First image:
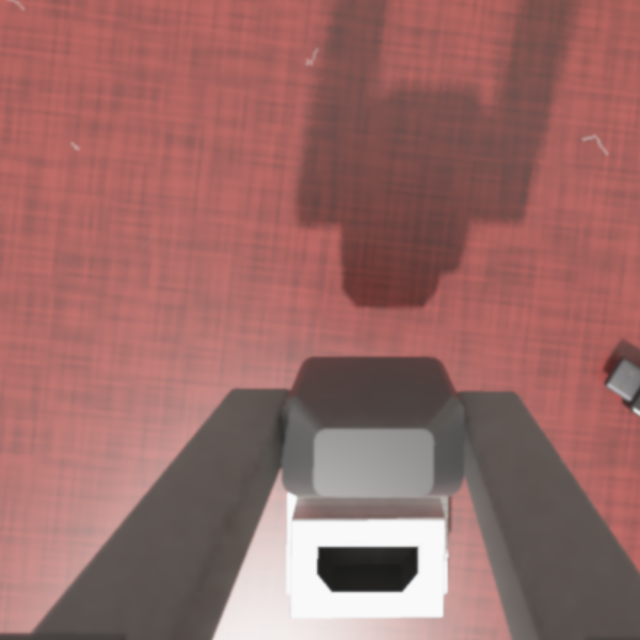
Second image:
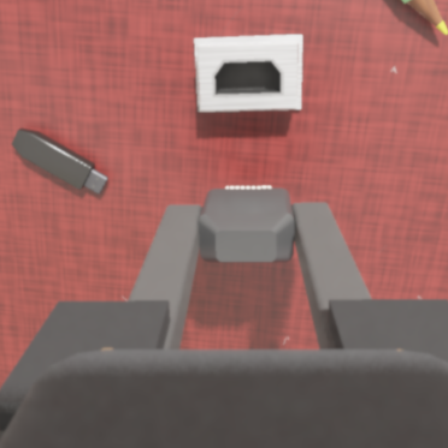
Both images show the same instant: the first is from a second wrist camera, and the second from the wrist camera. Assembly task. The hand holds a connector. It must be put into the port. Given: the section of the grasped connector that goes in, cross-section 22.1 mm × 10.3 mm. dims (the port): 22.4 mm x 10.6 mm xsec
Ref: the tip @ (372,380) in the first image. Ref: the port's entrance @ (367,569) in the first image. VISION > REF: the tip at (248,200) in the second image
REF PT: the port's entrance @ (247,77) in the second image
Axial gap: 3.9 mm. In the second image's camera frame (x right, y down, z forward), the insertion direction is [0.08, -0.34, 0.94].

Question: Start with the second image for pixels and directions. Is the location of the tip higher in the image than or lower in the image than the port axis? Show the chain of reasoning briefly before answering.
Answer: Tip at (248,200), port at (247,77)
Gap along the axis ≈ 3.9 mm
Pushed straight in, it lands at (248,196)
Its miss has a component of 118.7 px toward the bottom of the picture
Scale that way ≈ 2.81 px/mm
Offset = 118.7 / 2.81 = 42.2 mm
Answer: Lower
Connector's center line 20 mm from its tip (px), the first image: (372,413)
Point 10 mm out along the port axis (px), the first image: (367,598)
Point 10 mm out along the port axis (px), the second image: (247,80)
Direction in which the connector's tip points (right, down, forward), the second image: [0.08, -0.34, 0.94]
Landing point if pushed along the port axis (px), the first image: (372,375)
